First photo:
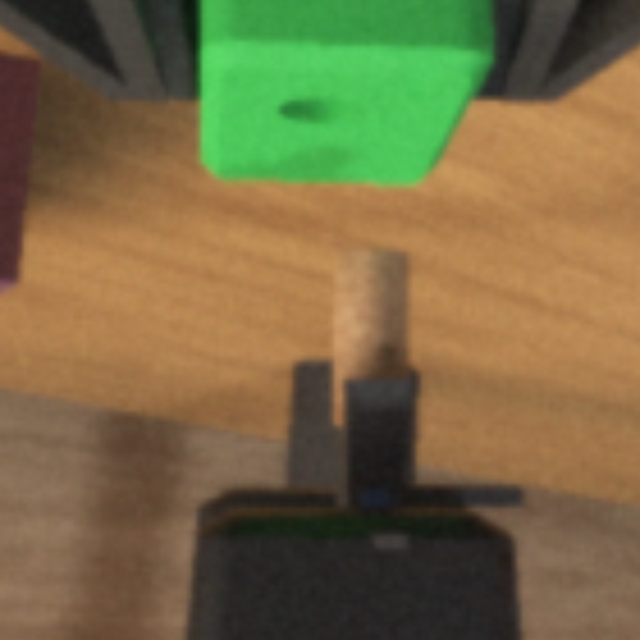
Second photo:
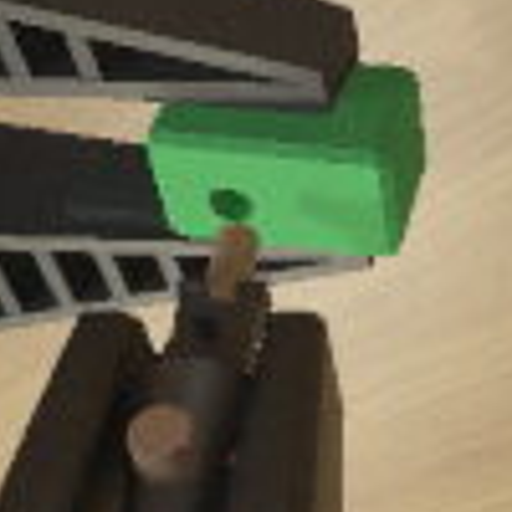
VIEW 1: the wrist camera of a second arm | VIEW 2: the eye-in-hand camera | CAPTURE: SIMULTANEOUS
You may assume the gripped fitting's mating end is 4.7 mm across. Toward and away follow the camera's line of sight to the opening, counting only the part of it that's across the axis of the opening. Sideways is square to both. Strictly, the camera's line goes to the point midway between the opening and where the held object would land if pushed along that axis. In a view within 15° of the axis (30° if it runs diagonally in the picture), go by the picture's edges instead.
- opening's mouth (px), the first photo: (321, 110)
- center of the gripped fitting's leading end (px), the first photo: (372, 251)
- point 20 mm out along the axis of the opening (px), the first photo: (320, 433)
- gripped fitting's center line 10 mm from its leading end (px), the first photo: (370, 409)
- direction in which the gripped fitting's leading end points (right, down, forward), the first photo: [0.01, -1.00, 0.03]
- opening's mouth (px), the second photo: (231, 205)
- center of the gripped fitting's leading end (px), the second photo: (238, 236)
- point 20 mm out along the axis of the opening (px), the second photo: (173, 337)
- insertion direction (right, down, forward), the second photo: [0.14, -0.72, 0.68]
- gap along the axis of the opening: 0.80 cm
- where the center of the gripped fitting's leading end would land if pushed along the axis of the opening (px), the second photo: (259, 186)
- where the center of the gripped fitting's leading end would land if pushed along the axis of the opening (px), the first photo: (372, 130)

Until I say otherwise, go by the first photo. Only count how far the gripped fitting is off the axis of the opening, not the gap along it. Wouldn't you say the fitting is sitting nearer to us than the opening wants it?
No

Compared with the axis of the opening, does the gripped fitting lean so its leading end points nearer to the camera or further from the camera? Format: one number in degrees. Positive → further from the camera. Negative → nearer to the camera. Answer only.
-8

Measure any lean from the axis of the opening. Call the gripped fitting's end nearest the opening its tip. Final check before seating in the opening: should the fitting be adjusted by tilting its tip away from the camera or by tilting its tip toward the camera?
It should be adjusted by tilting its tip 8° away from the camera.
